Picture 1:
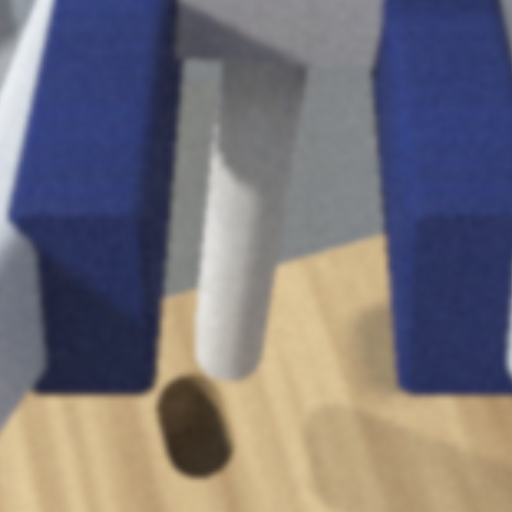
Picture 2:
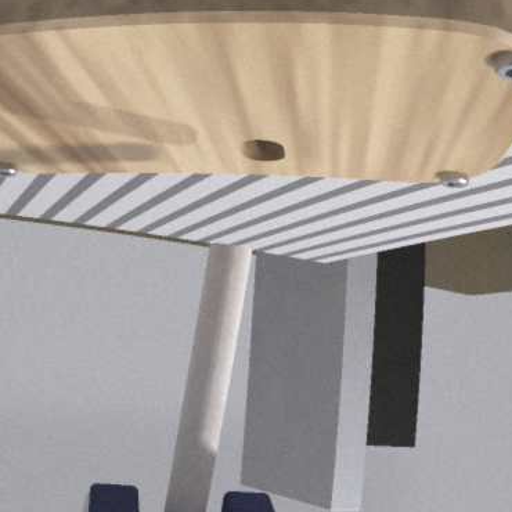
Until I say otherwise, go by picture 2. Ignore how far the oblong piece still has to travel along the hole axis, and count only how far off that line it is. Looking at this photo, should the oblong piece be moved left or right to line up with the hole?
It should be moved right.
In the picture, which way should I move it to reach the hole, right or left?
right
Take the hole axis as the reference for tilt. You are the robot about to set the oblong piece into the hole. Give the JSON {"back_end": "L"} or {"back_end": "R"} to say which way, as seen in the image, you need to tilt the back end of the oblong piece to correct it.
{"back_end": "R"}
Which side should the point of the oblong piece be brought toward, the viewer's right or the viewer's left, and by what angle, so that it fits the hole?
The viewer's left, 6°
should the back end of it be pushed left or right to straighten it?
right
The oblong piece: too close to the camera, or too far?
Too far
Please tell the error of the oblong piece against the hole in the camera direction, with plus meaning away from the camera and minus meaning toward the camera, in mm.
+1.9 mm
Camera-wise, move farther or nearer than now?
Nearer
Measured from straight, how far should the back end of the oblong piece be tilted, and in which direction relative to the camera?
6°, toward the camera
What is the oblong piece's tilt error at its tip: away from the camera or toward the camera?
The tip is off by 6° toward the camera.
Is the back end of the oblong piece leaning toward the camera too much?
No
